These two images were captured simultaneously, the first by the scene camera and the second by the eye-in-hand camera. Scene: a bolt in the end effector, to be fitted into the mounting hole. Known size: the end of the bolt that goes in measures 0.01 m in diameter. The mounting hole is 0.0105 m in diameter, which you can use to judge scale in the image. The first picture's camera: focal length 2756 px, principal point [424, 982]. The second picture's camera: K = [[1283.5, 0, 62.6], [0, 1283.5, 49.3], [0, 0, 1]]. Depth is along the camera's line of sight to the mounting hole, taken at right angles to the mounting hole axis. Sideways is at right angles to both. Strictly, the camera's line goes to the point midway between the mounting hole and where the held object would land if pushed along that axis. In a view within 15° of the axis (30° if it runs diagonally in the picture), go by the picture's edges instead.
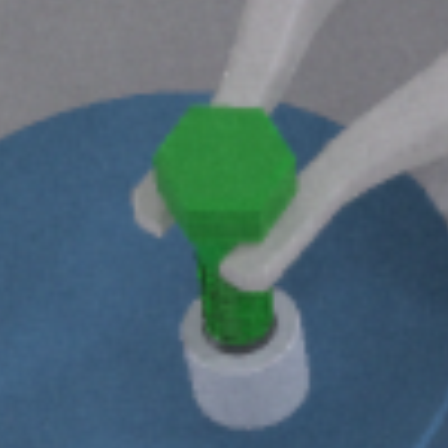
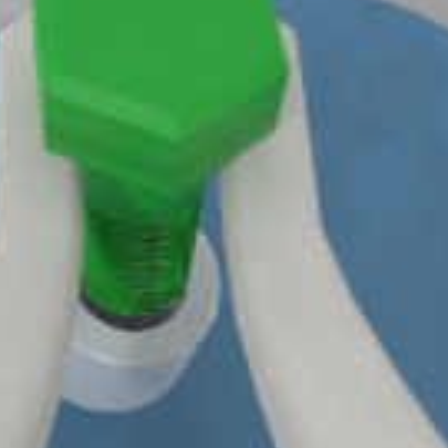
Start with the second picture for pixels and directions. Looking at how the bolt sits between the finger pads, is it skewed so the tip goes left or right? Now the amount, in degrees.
0 deg
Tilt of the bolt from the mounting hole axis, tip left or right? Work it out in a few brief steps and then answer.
Tip at [133, 265]
30 mm back along its center line: [153, 65]
If it were straight, that would be at [214, 81]
The difference has a component of 62.2 px left
At about 14.87 px/mm, that's 62.2 / 14.87 = 4.2 mm
Its rear end leans asin(4.2 / 30) = 8° that way, so its tip points right
So: Right
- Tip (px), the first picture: [238, 316]
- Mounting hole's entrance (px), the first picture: [239, 325]
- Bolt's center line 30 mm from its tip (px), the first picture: [226, 181]
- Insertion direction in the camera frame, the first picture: [0.08, 0.45, 0.89]
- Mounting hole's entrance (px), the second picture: [129, 274]
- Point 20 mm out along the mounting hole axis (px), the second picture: [177, 166]
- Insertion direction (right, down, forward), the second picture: [-0.14, 0.55, 0.82]
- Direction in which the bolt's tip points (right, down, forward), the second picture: [0.00, 0.59, 0.81]
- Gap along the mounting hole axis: 1.9 mm
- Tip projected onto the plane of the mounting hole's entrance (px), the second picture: [129, 274]
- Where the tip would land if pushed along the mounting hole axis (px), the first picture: [239, 325]
